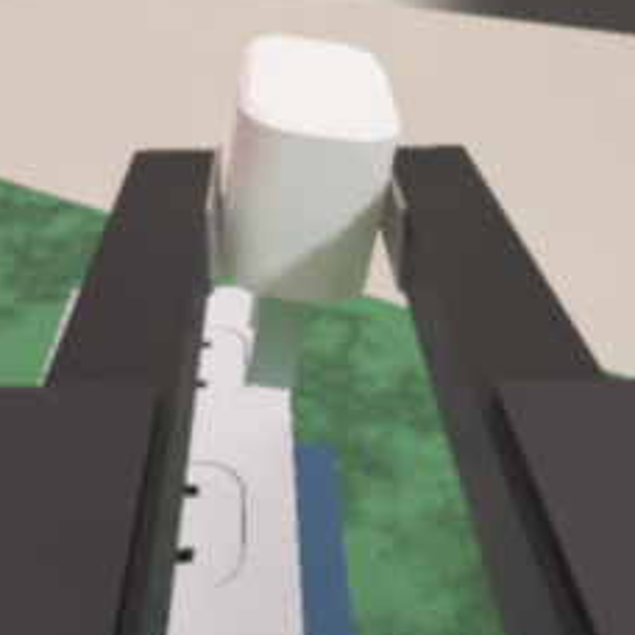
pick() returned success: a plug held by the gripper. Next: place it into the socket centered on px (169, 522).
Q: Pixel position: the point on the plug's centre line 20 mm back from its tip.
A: [291, 232]

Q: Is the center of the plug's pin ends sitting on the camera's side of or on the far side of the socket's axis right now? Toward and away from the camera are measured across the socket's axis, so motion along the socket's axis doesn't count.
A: far side

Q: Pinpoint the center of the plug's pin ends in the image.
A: [269, 356]

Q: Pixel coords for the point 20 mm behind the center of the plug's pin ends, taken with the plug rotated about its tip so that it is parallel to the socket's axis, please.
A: [267, 225]

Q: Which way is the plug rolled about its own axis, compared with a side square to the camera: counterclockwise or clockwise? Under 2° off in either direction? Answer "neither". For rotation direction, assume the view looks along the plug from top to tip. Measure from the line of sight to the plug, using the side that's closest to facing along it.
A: counterclockwise

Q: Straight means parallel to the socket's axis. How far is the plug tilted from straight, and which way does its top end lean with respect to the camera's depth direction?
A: 5 degrees, top end toward the camera

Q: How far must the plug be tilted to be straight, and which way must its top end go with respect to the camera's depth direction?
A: 5 degrees, top end away from the camera

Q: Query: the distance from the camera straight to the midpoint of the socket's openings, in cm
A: 15.2 cm

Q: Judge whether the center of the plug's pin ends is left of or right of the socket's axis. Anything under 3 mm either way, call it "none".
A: right

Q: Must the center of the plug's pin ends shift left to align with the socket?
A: yes

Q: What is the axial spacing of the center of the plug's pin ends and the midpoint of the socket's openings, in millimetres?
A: 22.5

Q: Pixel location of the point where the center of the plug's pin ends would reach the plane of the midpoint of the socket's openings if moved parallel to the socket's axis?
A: [271, 491]

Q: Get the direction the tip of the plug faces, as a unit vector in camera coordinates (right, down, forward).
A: [-0.14, 0.92, 0.37]

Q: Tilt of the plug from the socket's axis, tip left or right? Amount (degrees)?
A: 9° left

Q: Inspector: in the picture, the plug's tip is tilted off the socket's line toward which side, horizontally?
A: Left
